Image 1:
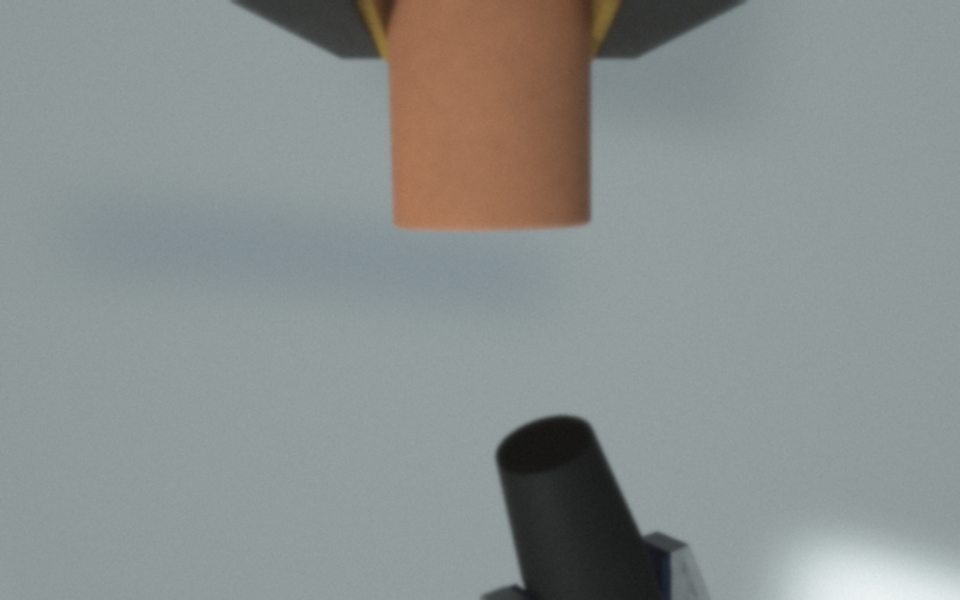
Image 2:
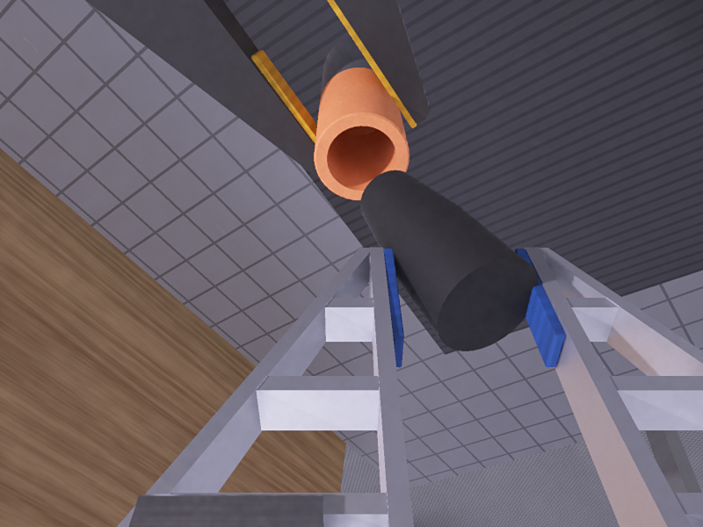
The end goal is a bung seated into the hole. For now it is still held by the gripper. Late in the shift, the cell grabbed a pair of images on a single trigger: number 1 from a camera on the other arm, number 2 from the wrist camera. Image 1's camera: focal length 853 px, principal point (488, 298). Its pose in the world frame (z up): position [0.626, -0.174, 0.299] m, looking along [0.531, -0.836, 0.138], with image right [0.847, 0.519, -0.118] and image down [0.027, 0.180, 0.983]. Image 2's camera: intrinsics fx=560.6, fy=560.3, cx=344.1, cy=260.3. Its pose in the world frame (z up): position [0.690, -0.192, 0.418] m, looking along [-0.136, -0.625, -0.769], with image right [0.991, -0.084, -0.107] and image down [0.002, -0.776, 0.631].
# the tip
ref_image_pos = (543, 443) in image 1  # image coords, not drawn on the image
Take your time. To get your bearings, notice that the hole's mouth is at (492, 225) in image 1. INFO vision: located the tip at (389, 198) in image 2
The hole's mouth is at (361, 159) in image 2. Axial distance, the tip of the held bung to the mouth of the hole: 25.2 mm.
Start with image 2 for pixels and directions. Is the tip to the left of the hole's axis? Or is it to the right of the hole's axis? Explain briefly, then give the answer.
Tip at (389, 198), hole at (361, 159)
Gap along the axis ≈ 25.2 mm
Pushed straight in, it lands at (381, 145)
Its miss has a component of 21.2 px to the right
Scale that way ≈ 4.41 px/mm
Offset = 21.2 / 4.41 = 4.8 mm
Answer: Right
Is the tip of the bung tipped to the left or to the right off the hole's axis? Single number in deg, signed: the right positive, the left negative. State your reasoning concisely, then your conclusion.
Tip at (389, 198)
30 mm back along its center line: (474, 291)
If it were straight, that would be at (402, 297)
The difference has a component of 73.8 px to the right
At about 6.89 px/mm, that's 73.8 / 6.89 = 10.7 mm
Its tail end leans asin(10.7 / 30) = 21° that way, so its tip points to the left
Answer: -21
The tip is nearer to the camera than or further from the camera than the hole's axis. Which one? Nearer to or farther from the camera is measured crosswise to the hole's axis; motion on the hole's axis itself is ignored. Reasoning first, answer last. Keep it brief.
Image 2: tip at (389, 198), hole at (361, 159)
Image 1: tip at (543, 443), hole at (492, 225)
Let g be the gap along the axis, d the offset away from image 2's camera, and s the offset to the right in image 2
s ≈ 4.8 mm
In image 2 it looks 7.7 mm out along the axis: 0.41 g + 0.91 d - 0.04 s = 7.7
In image 1 it looks 25.2 mm out along the axis: 1.0 g - 0.04 d - 0.03 s = 25.2
Solving: g = 25.2 mm, d = -2.7 mm
Answer: Nearer
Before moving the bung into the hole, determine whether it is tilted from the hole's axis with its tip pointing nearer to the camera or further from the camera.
Nearer
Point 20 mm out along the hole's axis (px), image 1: (494, 400)
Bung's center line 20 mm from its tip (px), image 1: (588, 577)
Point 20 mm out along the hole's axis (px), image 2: (364, 201)
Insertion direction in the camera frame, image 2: [0.00, -0.57, 0.82]
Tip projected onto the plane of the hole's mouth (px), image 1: (542, 224)
